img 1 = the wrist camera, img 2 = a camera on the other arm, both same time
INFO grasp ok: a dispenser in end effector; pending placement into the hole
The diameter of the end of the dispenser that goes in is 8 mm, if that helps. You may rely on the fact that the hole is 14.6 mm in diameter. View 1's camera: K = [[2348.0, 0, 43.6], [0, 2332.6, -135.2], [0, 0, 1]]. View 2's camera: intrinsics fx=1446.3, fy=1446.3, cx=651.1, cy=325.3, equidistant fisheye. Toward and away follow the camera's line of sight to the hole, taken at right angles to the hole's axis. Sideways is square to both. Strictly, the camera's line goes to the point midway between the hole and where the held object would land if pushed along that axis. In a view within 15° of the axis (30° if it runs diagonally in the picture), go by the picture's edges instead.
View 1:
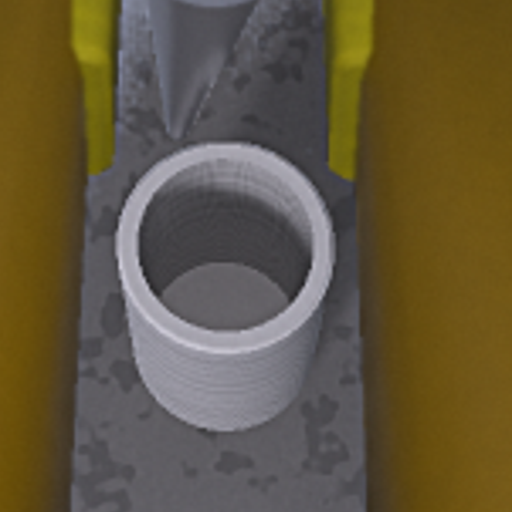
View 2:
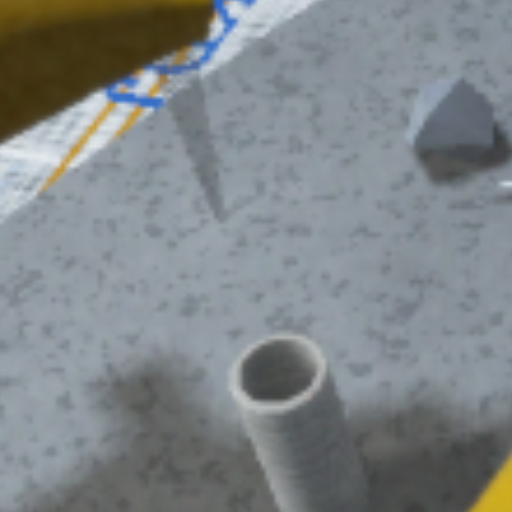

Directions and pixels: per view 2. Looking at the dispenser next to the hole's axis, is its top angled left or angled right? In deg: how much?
1 deg right

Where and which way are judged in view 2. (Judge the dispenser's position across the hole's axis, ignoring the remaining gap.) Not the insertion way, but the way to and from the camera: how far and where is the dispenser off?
3.3 mm too far from the camera

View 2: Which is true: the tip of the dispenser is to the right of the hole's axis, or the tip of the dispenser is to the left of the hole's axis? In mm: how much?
0.8 mm left

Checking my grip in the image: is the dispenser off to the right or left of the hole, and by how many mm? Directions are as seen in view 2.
Left, 0.8 mm

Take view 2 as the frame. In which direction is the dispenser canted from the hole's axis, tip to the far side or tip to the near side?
Far side

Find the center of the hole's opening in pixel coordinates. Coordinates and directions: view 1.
(225, 244)

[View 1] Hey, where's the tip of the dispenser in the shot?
(177, 128)

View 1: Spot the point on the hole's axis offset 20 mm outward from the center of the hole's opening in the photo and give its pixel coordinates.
(226, 183)

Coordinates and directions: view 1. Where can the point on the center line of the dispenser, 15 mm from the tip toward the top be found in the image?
(188, 64)

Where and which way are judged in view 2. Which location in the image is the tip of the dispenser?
(221, 220)

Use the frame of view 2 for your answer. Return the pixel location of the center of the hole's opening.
(278, 370)

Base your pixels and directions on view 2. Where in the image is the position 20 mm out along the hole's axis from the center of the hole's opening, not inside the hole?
(251, 294)

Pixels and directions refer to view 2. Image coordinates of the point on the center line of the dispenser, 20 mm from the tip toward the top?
(194, 130)

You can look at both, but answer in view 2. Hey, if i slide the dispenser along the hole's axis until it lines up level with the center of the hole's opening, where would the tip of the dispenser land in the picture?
(269, 359)

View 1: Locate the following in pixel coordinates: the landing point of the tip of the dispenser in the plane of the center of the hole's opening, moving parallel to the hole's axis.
(184, 242)
